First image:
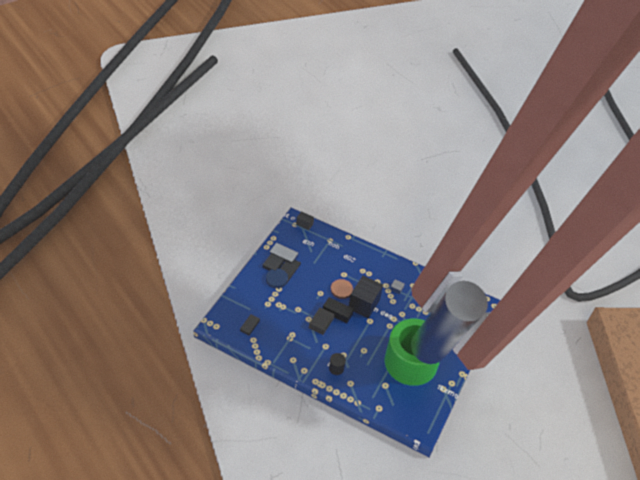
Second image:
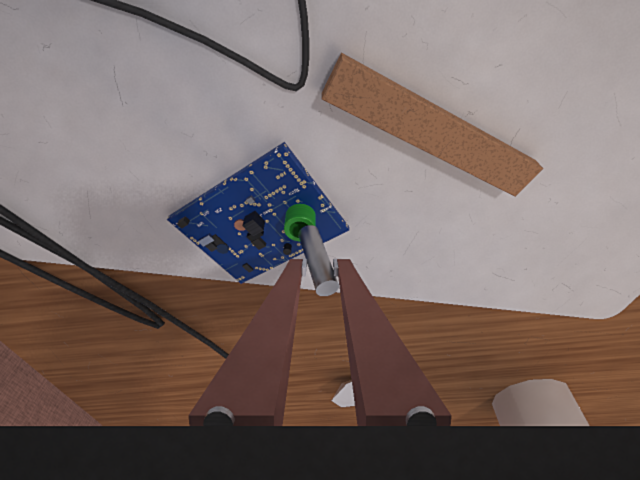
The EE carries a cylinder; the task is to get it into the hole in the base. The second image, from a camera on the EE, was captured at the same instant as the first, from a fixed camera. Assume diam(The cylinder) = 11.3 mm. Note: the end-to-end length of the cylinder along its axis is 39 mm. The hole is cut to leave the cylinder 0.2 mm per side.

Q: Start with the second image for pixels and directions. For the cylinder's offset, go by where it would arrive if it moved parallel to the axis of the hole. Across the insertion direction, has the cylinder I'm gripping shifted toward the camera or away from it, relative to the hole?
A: It has shifted toward the camera.

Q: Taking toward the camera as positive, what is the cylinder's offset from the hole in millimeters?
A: 1 mm
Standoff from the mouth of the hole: 3 mm

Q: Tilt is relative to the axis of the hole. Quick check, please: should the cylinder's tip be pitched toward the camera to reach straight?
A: No
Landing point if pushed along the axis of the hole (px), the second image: (308,229)
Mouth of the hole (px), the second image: (299,229)
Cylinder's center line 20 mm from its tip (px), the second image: (317,259)
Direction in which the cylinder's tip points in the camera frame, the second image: [-0.25, -0.68, 0.69]
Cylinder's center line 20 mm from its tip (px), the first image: (447,324)
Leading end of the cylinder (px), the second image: (308,233)

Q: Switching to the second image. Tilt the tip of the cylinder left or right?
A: Right

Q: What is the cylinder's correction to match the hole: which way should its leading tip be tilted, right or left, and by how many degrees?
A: Right, 15 degrees
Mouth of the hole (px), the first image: (417,340)

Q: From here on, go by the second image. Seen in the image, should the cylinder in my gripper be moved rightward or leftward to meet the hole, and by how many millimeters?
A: Leftward, 5 mm
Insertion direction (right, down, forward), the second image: [0.00, -0.65, 0.76]
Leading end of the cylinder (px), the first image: (429,346)
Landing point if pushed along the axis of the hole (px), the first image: (427,352)
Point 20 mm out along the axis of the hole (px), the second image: (298,254)
